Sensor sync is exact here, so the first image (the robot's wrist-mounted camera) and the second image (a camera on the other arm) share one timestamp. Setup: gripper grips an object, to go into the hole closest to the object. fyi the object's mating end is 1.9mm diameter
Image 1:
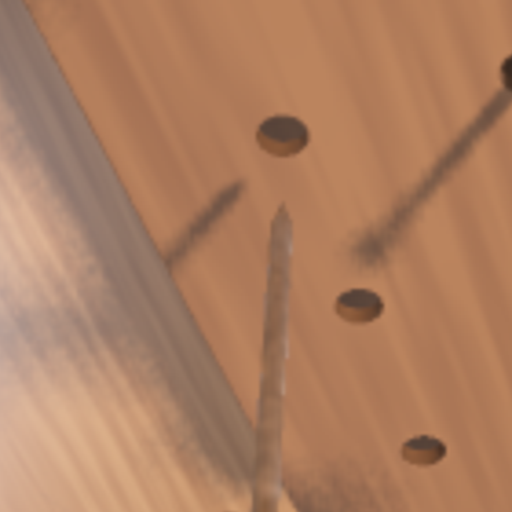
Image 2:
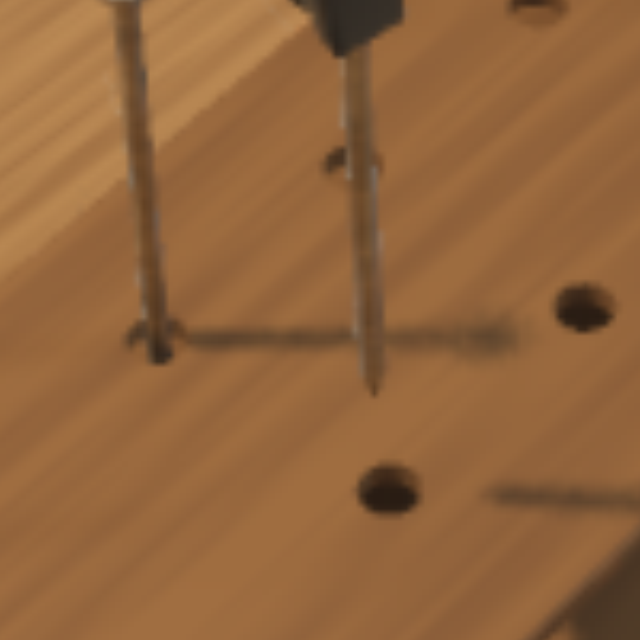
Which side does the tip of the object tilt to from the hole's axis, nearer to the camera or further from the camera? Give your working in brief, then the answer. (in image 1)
If it were straight, the object would be seen about 41° from end-on
It's seen about 39° from end-on
Its rear end leans 41 - 39 = 2° nearer to the camera, so its tip points further from the camera
Final answer: further

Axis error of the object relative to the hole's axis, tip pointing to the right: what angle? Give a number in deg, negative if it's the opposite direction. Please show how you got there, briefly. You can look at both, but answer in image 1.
Tip at x=283, y=204
30 mm back along its center line: x=267, y=469
If it were straight, that would be at x=275, y=480
The difference has a component of 8.6 px to the left
At about 14.07 px/mm, that's 8.6 / 14.07 = 0.6 mm
Its rear end leans asin(0.6 / 30) = 1° that way, so its tip points to the right
Final answer: 1

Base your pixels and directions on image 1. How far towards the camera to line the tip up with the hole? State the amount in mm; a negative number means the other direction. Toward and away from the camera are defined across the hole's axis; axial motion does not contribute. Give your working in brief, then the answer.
Image 1: tip at x=283, y=204, hole at x=282, y=136
Image 2: tip at x=374, y=396, hole at x=389, y=489
Let g be the gap along the axis, d the offset away from image 1's camera, and s the offset to the right in image 1
s ≈ 0.2 mm
In image 1 it looks 5.7 mm out along the axis: 0.63 g + 0.78 d = 5.7
In image 2 it looks -1.0 mm across the axis (right is positive): 0.88 d - 0.48 s = -1.0
Solving: g = 10.3 mm, d = -1.0 mm
Final answer: -1.0
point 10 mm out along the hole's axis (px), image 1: x=280, y=210
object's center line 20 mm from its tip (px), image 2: x=362, y=197
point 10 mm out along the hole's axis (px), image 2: x=388, y=396
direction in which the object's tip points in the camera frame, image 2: [0.05, 0.50, 0.87]
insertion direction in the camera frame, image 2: [0.03, 0.53, 0.85]
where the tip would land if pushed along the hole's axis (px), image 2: x=376, y=493
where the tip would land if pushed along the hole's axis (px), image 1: x=285, y=127
